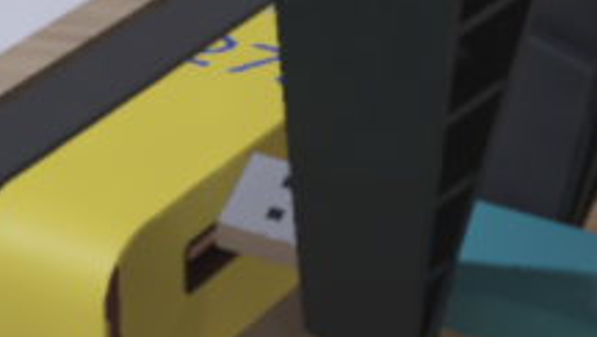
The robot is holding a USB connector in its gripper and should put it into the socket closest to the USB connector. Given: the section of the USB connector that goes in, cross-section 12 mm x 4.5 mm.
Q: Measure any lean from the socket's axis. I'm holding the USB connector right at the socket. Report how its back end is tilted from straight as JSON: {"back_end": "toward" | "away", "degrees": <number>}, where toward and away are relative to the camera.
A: {"back_end": "away", "degrees": 16}

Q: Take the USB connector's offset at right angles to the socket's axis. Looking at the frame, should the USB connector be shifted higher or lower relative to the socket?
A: Lower

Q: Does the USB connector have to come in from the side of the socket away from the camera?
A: No
